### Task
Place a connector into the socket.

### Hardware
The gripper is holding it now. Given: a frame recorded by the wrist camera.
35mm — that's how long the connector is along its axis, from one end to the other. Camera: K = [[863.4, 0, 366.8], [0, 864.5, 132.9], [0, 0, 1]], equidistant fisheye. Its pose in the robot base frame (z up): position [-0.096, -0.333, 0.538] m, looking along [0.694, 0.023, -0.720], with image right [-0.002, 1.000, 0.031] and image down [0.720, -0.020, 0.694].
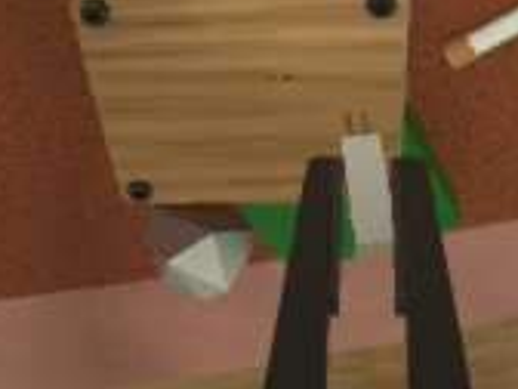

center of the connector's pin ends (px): (355, 113)
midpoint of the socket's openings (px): (279, 78)
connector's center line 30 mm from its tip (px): (373, 227)
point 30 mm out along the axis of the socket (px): (273, 177)
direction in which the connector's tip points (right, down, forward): [-0.13, -0.75, 0.65]
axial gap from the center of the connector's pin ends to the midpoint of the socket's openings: 10 mm
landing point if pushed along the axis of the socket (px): (354, 84)

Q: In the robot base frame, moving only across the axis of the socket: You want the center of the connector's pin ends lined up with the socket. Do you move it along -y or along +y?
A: -y

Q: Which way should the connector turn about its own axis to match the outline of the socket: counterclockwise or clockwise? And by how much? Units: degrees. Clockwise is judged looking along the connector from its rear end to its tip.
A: Unclear from this view: probably between 36° clockwise and 7° counterclockwise. A closer look or another angle would help.

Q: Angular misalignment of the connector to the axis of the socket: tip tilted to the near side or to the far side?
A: near side

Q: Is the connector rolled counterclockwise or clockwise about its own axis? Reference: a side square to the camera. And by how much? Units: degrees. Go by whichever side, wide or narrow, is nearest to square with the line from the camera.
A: Unclear from this view: somewhere between 18° clockwise and 25° counterclockwise. A closer look or another angle would help.

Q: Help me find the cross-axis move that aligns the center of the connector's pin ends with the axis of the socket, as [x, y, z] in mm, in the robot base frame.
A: [-2.3, -16.7, 0.0]

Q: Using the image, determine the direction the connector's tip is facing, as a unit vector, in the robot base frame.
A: [-0.08, -0.10, -0.99]
